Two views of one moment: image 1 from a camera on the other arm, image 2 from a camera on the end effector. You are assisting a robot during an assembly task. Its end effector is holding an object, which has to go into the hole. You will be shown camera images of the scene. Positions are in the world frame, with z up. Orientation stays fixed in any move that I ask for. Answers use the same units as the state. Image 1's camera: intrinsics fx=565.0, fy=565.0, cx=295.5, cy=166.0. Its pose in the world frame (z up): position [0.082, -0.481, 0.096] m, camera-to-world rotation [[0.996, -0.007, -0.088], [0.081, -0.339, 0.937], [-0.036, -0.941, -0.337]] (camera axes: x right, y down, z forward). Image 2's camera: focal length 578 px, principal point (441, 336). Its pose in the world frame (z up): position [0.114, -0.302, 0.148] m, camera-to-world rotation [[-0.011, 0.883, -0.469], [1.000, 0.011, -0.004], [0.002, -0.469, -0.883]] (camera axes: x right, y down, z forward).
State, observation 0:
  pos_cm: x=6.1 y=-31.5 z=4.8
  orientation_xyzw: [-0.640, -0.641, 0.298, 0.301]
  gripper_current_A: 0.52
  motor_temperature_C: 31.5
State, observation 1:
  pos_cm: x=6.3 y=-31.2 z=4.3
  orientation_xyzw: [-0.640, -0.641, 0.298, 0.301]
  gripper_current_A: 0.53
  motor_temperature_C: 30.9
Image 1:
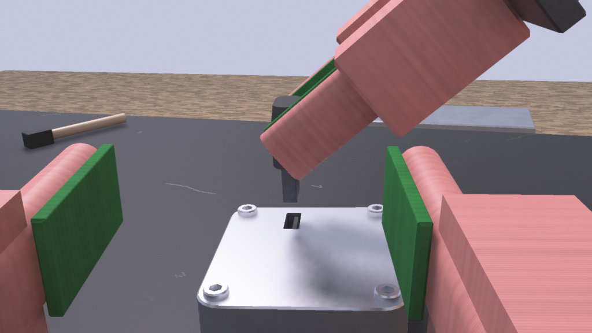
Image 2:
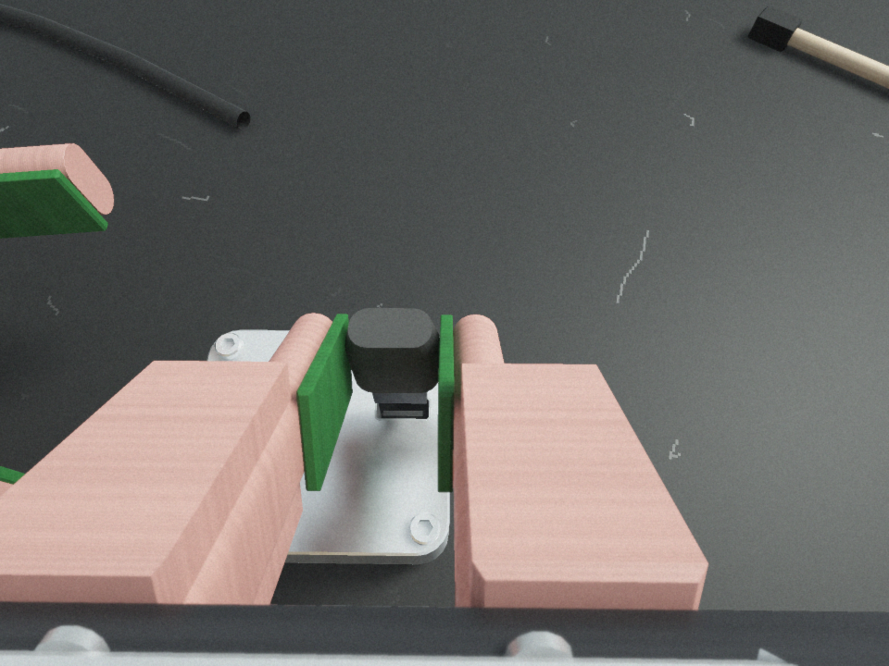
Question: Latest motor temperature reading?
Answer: 30.9 C
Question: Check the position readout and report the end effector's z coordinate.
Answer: 4.3 cm
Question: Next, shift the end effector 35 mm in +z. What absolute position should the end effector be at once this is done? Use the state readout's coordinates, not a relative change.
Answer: x=6.3 y=-31.2 z=7.8
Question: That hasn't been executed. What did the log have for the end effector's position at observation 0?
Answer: x=6.1 y=-31.5 z=4.8
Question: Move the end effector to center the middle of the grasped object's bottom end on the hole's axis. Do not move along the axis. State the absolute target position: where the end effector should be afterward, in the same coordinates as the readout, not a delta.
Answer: x=6.3 y=-31.2 z=4.3
